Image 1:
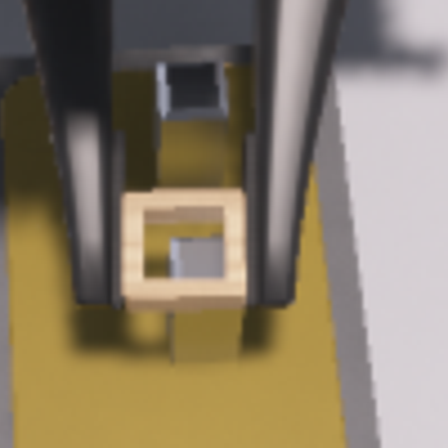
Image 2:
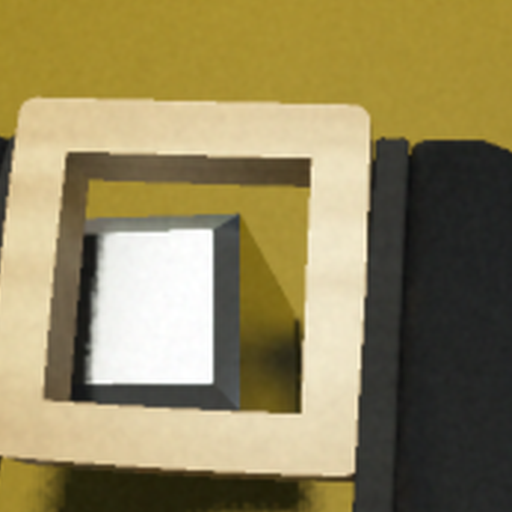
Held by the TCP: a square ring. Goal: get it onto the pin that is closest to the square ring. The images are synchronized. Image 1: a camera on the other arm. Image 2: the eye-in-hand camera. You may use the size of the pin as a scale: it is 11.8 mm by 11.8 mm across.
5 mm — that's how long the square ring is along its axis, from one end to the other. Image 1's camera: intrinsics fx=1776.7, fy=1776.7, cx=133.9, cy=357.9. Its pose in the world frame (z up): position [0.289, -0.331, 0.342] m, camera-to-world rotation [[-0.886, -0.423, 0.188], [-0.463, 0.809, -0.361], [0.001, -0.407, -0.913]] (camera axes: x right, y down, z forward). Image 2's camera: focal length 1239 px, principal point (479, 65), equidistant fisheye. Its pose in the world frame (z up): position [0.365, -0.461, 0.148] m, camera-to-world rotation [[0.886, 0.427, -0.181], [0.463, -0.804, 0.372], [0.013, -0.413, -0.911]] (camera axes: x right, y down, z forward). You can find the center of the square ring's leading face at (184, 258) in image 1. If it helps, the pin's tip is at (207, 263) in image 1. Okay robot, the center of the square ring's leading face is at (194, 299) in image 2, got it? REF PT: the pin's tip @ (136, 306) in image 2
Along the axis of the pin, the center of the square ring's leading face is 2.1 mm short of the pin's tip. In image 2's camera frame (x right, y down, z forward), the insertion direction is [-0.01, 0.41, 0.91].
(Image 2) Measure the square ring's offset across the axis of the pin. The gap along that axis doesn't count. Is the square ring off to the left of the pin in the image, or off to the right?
It's off to the right.

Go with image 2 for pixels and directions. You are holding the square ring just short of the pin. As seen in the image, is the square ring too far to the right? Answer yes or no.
Yes

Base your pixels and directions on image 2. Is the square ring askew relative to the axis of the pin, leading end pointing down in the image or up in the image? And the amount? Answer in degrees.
up, 1°

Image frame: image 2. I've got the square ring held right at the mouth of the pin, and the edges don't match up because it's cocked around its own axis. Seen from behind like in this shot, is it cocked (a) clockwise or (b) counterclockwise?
a

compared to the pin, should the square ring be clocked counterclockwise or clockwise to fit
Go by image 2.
counterclockwise
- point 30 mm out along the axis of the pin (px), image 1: (215, 173)
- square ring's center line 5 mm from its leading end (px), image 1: (184, 243)
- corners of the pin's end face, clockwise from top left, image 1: (178, 241), (232, 238), (236, 286), (182, 289)
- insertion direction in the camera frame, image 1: [0.00, 0.41, 0.91]
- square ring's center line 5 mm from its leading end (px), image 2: (177, 279)
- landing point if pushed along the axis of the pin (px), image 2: (201, 308)
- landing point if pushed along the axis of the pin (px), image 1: (184, 264)
